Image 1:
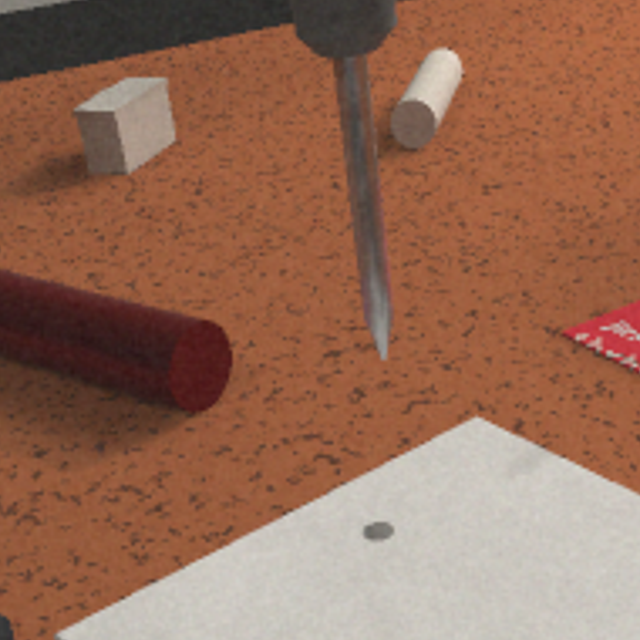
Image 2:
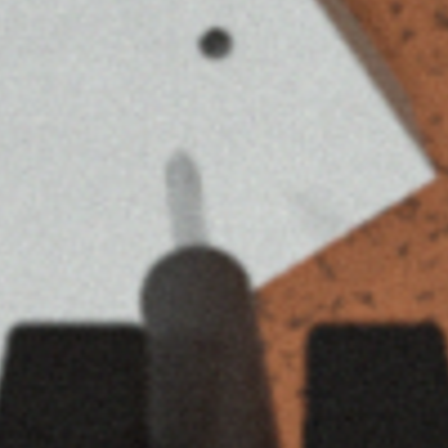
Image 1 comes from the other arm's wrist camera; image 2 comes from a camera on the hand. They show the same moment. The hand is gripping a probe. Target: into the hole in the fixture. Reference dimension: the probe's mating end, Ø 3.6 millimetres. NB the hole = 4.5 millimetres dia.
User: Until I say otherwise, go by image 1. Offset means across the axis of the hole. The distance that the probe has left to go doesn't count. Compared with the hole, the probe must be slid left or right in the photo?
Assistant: Left
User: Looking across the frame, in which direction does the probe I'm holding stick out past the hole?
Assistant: To the right.
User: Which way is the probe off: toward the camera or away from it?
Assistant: Toward the camera, 4.6 mm.
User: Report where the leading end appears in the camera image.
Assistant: (383, 359)
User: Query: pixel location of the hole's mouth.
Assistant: (378, 531)
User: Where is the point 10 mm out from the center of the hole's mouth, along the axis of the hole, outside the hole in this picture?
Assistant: (372, 469)
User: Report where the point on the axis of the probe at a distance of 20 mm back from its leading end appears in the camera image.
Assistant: (364, 190)
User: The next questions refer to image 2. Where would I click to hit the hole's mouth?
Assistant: (216, 44)
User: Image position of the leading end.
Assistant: (180, 149)
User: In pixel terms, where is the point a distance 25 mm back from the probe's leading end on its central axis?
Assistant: (190, 244)
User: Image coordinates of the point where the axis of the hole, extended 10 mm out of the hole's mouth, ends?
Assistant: (218, 71)
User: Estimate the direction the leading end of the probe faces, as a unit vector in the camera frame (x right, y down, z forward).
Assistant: [-0.06, -0.47, 0.88]
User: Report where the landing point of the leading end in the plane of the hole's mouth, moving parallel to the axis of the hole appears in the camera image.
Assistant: (178, 63)
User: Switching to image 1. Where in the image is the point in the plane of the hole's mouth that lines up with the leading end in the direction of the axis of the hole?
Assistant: (400, 548)
